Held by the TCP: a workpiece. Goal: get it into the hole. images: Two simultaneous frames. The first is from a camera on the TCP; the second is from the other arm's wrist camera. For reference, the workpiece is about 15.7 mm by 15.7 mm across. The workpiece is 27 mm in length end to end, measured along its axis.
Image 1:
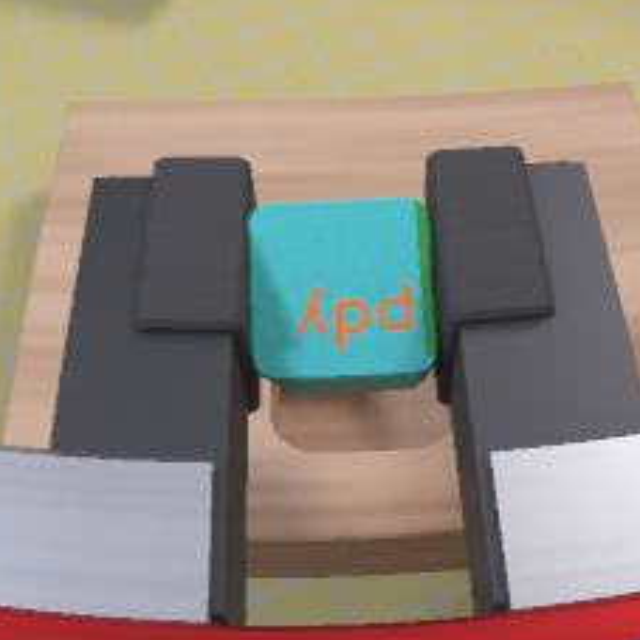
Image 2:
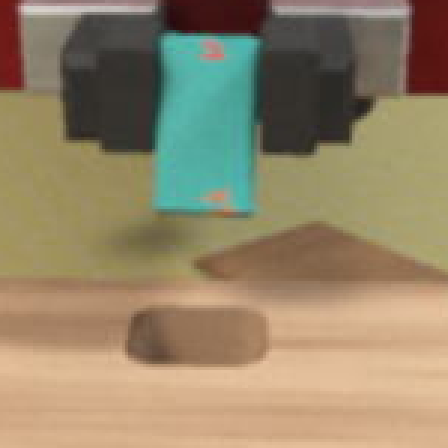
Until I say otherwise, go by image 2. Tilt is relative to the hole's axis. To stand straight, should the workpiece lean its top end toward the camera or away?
toward
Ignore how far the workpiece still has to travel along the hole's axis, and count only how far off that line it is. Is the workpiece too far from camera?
Yes
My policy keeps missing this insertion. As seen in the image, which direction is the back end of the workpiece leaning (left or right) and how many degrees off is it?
Right, 3 degrees
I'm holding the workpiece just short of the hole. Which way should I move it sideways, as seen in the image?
Left.
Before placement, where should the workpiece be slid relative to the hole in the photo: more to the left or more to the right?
It should be slid more to the left.
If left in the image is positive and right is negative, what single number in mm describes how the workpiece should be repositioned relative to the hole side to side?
+1.3 mm
